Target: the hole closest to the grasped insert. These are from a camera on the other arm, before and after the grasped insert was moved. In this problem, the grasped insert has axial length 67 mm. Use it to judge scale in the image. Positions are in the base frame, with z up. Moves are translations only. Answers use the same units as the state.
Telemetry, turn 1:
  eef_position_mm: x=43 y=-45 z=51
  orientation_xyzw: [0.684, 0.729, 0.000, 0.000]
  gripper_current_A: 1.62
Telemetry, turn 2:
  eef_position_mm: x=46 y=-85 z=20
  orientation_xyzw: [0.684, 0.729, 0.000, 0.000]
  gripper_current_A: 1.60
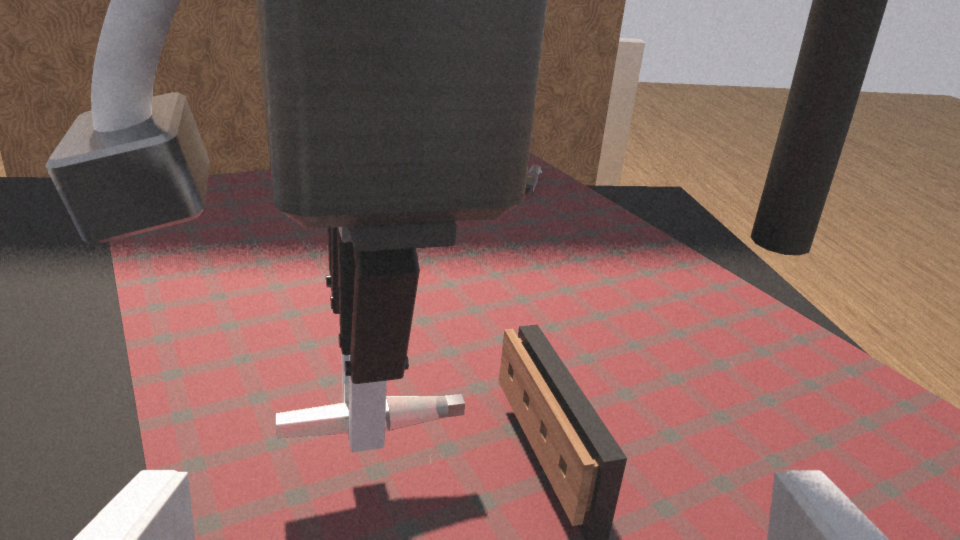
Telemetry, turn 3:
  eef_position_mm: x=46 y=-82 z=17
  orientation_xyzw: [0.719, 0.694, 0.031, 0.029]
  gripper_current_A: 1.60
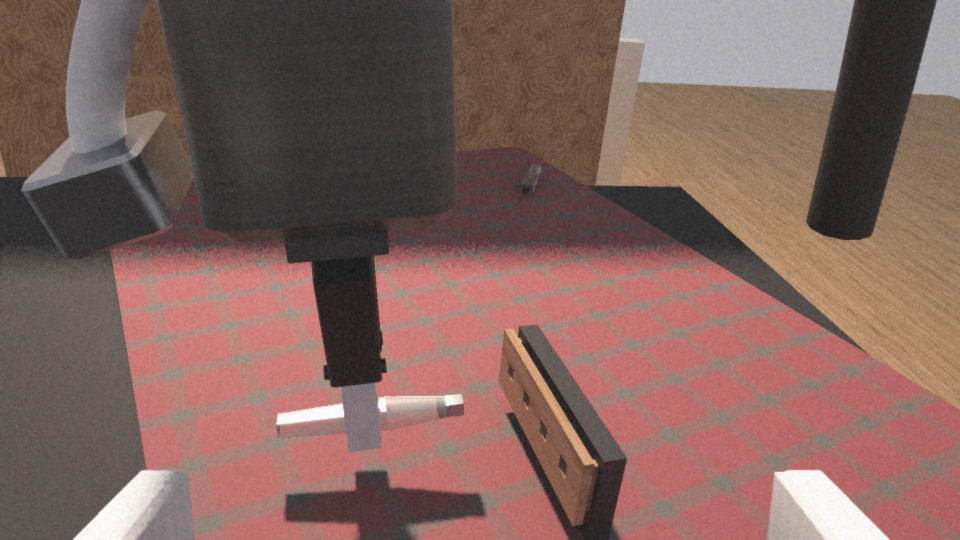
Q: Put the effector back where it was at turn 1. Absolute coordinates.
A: x=43 y=-45 z=51

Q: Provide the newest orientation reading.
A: [0.719, 0.694, 0.031, 0.029]
